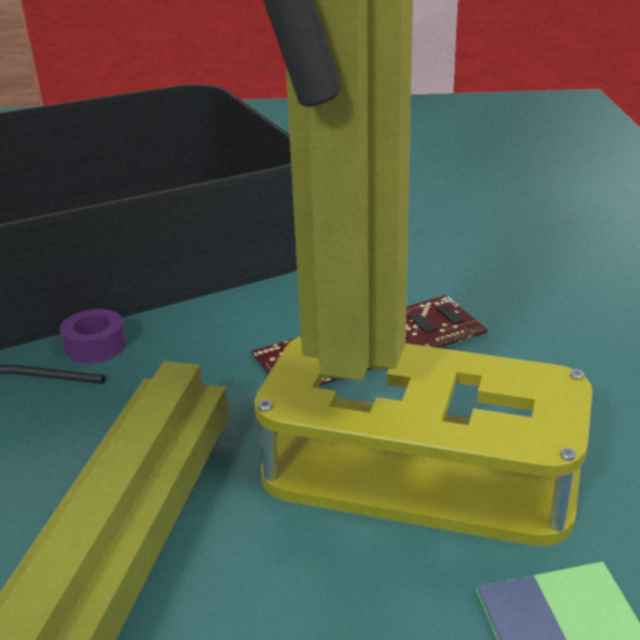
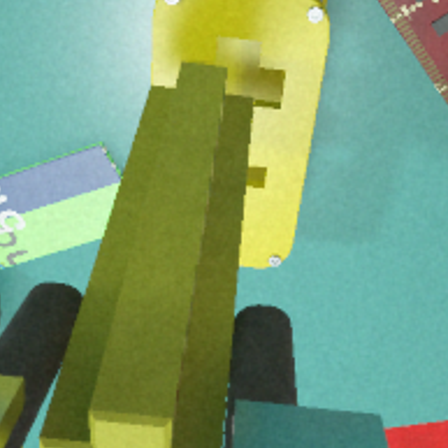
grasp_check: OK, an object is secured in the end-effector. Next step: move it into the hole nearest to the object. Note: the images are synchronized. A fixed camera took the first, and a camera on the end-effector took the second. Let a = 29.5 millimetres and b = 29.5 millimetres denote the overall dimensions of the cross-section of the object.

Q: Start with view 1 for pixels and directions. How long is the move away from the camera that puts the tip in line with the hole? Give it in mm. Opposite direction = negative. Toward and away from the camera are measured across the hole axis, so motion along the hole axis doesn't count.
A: 8.3
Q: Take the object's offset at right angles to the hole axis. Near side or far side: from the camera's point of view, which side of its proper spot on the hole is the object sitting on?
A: Near side
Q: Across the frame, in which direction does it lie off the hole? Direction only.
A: left
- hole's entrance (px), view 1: (361, 382)
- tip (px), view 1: (354, 352)
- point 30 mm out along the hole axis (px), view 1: (361, 303)
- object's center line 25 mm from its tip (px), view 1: (353, 282)
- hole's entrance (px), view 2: (234, 84)
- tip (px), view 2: (201, 109)
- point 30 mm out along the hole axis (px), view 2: (228, 135)
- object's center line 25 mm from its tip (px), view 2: (192, 155)
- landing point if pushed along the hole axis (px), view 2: (207, 81)
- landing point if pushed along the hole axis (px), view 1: (355, 397)
